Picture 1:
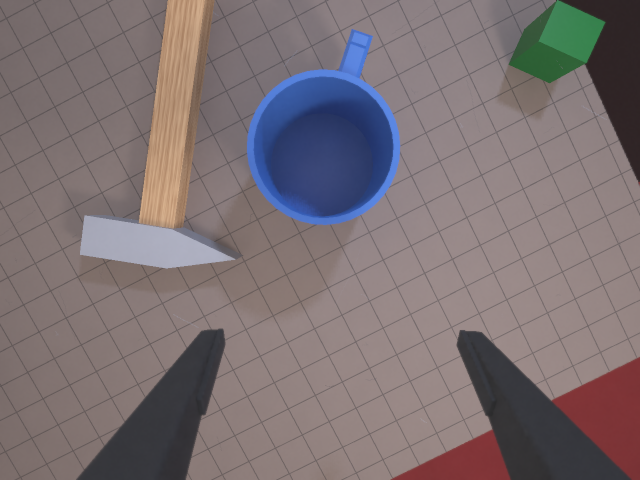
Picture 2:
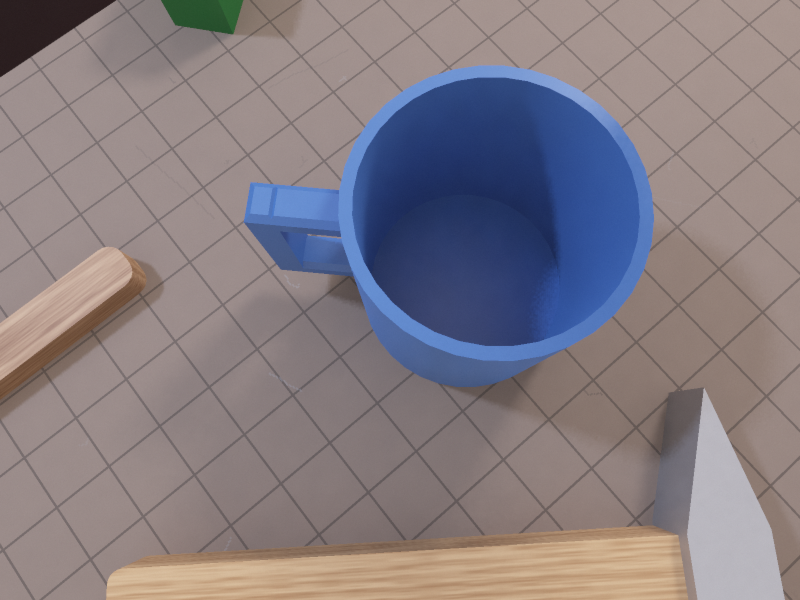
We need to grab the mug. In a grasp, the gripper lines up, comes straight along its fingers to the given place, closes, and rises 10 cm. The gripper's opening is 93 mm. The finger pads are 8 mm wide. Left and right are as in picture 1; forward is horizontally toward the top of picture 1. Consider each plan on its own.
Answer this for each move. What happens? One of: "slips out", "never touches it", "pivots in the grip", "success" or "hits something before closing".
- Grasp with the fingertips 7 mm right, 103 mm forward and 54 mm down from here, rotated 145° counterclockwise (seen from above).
slips out
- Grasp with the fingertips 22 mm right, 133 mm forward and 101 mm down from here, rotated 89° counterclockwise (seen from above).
hits something before closing
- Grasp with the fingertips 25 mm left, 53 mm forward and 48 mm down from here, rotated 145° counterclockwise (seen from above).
never touches it
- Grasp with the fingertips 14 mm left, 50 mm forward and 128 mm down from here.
slips out
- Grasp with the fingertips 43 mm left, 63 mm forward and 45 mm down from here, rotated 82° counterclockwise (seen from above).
never touches it
